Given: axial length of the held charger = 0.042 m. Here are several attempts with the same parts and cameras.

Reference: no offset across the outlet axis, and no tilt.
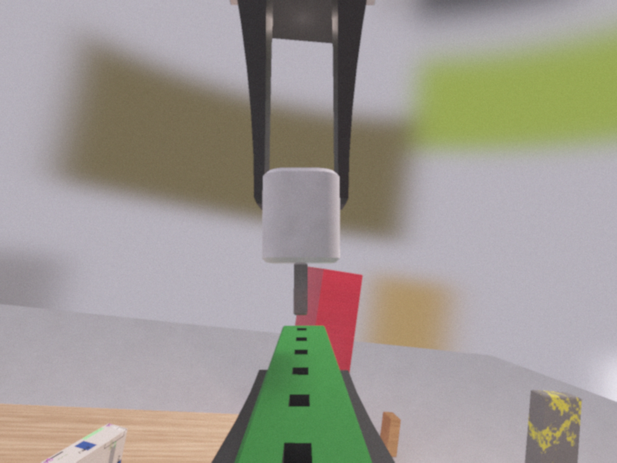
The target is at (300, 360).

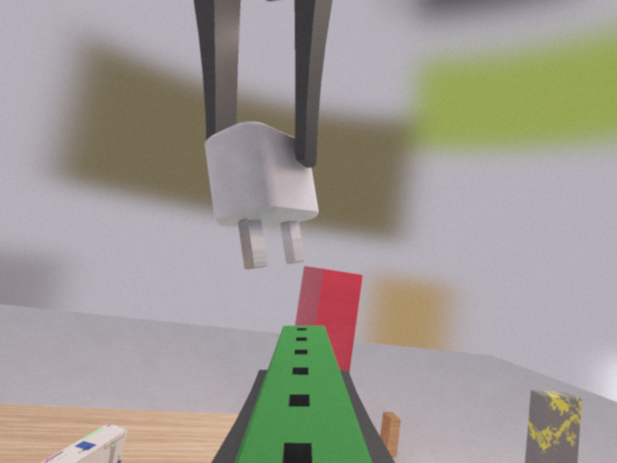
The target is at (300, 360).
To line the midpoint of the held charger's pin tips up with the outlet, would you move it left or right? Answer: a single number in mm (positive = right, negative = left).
7.7

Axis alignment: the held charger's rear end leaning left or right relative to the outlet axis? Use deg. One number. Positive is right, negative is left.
-9.3

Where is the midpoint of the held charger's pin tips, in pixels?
(277, 265)

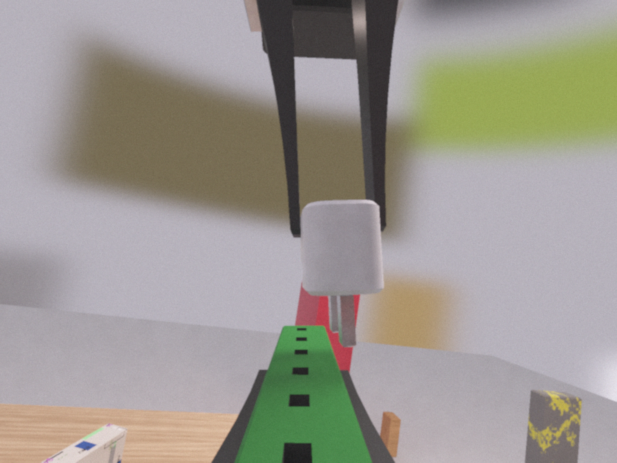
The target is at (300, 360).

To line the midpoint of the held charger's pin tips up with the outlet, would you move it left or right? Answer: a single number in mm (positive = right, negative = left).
-13.2

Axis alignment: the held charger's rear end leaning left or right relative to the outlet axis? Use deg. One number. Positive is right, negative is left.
-2.3

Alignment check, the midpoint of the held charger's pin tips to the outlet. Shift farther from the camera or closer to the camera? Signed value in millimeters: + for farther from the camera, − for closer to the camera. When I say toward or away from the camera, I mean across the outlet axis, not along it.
-2.1

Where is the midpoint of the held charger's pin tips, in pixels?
(341, 337)

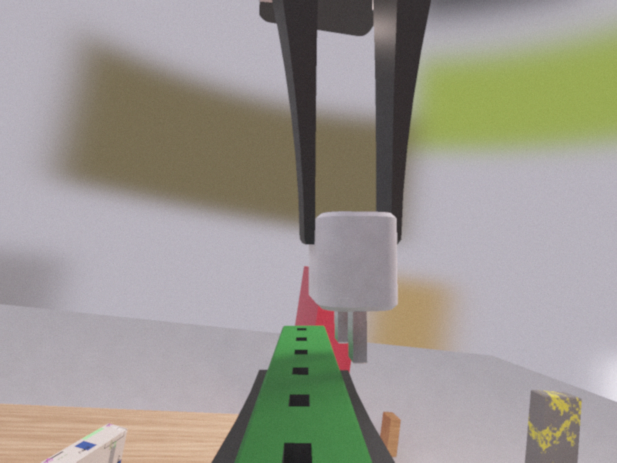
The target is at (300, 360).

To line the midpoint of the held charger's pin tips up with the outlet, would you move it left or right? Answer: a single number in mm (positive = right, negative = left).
-15.4

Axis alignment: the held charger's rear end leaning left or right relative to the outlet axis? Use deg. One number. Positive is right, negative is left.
0.1

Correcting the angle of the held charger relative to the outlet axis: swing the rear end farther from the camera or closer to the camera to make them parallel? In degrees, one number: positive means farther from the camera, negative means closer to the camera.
2.3

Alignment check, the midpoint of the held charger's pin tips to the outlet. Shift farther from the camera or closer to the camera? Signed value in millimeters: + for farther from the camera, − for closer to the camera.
0.3

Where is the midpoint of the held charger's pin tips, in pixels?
(348, 350)
